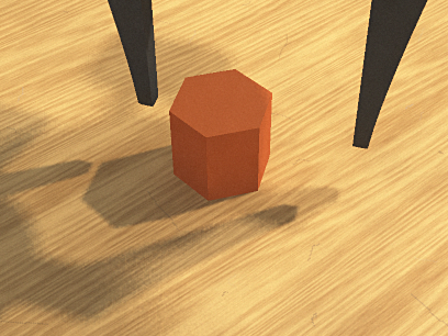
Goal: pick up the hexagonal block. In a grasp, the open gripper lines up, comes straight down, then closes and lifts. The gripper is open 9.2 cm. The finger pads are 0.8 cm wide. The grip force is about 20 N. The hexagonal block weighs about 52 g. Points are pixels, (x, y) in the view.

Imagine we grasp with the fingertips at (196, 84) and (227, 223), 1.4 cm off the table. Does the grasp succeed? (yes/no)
yes
